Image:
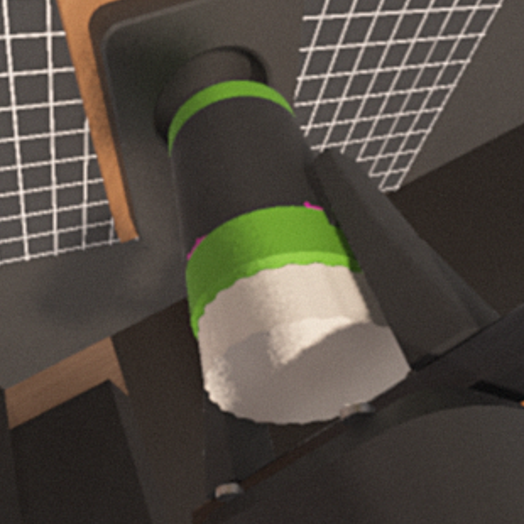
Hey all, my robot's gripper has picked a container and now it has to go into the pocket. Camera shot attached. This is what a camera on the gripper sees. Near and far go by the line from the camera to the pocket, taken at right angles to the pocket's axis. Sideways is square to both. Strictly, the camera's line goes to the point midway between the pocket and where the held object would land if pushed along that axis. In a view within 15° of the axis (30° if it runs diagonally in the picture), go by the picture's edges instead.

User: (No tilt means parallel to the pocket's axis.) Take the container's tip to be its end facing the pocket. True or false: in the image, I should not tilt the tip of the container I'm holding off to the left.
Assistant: False

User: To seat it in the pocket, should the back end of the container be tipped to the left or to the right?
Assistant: right

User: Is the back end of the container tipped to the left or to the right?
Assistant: left

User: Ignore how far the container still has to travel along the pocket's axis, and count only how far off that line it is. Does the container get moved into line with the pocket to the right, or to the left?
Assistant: right

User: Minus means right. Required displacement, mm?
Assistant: -1.9 mm

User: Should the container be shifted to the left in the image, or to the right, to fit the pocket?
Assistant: It should be shifted to the right.

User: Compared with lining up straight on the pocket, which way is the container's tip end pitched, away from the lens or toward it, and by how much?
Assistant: Away from the lens, 12.6°

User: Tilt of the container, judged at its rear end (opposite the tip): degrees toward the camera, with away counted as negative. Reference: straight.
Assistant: 12.6°
